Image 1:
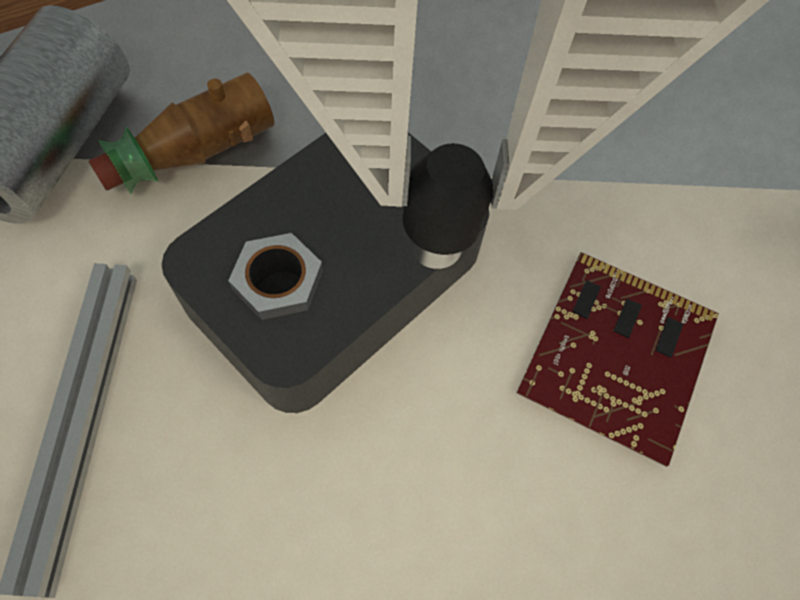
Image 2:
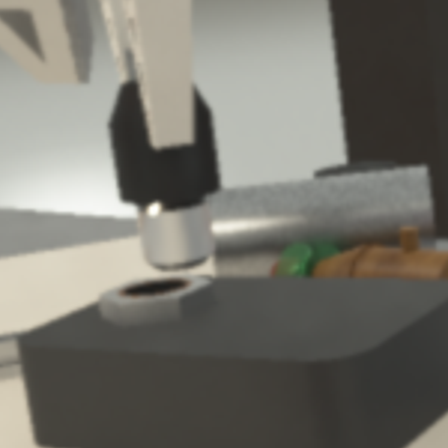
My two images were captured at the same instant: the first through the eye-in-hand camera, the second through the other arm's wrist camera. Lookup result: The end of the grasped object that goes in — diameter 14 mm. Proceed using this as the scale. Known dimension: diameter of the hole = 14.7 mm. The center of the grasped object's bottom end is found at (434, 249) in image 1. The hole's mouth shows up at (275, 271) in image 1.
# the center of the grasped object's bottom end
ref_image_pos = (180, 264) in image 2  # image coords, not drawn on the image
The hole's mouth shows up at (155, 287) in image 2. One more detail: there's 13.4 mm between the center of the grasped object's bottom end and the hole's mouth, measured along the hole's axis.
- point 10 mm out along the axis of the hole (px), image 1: (270, 253)
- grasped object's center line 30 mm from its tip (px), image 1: (452, 181)
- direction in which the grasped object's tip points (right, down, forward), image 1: [-0.09, 0.44, 0.89]
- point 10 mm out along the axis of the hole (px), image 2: (148, 244)
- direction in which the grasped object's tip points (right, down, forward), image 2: [0.10, 0.96, 0.26]
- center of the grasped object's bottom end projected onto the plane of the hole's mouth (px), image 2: (190, 331)
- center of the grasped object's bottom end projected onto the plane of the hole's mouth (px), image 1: (430, 273)
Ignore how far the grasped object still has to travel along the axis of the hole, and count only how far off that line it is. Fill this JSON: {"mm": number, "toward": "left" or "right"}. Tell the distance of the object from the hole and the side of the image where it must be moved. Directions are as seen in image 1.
{"mm": 43.3, "toward": "left"}
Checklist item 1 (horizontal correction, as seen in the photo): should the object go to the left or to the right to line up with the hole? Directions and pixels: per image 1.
Left
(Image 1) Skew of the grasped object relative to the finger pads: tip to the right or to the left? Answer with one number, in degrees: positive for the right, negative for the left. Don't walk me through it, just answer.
-3
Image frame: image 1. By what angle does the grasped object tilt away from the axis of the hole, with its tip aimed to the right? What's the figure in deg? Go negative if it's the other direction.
-3
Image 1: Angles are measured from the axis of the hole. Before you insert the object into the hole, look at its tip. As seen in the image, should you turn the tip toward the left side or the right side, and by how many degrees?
The right side, 3 degrees
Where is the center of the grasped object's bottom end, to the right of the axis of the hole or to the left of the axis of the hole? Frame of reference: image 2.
right
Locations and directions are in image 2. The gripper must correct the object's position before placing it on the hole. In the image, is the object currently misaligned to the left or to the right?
To the right
